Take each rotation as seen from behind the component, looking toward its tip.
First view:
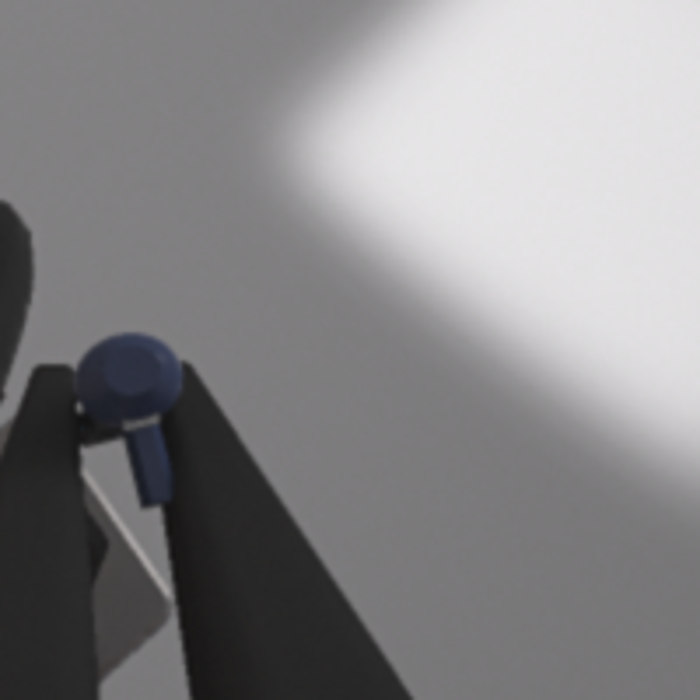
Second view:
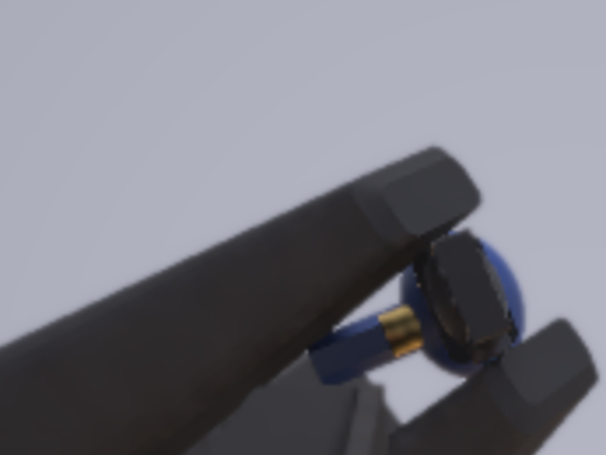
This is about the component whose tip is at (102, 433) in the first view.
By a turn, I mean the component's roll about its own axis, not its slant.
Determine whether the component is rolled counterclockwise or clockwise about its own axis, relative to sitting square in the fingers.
counterclockwise
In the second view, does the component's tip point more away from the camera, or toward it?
toward
